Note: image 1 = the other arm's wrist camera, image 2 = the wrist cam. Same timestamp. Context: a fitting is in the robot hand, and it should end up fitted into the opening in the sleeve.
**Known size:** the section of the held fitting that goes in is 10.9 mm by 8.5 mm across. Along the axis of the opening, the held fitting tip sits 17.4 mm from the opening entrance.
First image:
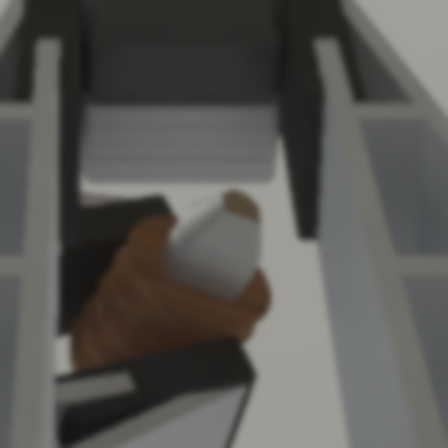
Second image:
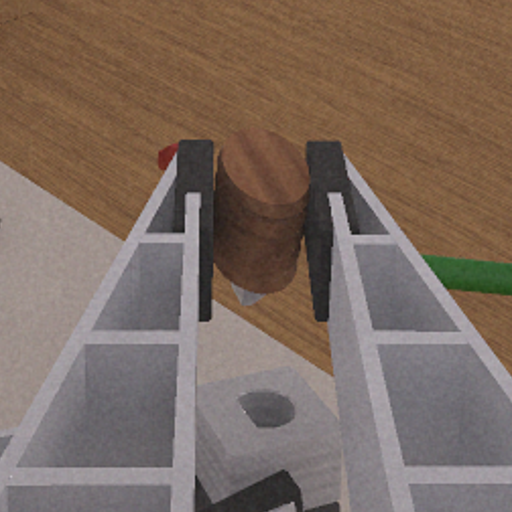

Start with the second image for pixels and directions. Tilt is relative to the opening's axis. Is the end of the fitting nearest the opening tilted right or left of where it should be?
left
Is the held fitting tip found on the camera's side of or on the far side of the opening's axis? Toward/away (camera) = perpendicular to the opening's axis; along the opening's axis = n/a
far side
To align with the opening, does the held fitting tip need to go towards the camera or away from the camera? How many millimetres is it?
7.4 mm towards
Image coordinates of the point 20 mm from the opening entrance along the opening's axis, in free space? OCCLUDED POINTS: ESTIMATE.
(267,300)
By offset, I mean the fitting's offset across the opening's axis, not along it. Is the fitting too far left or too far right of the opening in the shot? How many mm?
Left, 4.3 mm
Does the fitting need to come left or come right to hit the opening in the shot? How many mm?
Right, 4.3 mm
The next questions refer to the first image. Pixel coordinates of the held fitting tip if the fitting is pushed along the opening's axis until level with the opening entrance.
(248,111)
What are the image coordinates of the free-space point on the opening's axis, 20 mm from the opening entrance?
(171,215)
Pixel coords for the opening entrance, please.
(175,105)
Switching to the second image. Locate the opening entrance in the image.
(263,407)
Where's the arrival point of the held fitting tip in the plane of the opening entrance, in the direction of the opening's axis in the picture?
(241,383)
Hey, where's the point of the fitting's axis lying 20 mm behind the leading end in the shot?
(257,216)
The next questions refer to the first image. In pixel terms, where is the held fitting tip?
(241,207)
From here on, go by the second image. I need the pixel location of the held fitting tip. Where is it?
(244,293)
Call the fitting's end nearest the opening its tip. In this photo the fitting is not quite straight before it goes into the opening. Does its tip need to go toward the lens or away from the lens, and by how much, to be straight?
Toward the lens, 24°
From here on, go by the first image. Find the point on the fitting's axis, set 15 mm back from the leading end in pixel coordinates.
(189,286)
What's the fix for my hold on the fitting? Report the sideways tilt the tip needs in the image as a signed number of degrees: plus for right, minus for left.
-23°
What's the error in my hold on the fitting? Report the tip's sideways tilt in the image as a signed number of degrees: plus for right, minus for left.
23°
